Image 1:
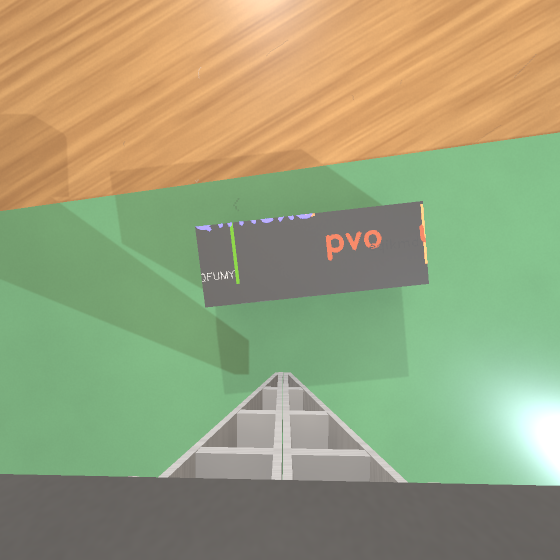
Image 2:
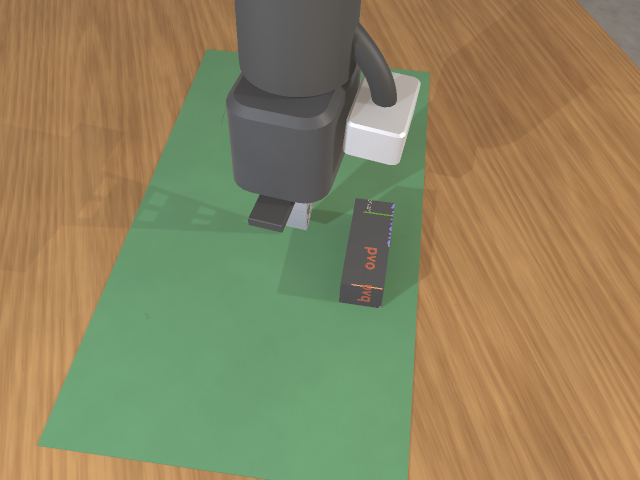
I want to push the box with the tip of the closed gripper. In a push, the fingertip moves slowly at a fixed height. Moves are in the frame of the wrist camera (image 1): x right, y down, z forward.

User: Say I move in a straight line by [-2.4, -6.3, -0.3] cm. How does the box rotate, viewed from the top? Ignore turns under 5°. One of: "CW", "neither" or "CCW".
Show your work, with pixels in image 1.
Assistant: The push goes from [282, 390] to [219, 227].
In image 1, it goes mostly up.
The center of mass is at [308, 256].
The push's line passes left of the center of mass.
Pushing up, left of the center of mass, turns it clockwise.
Answer: CW
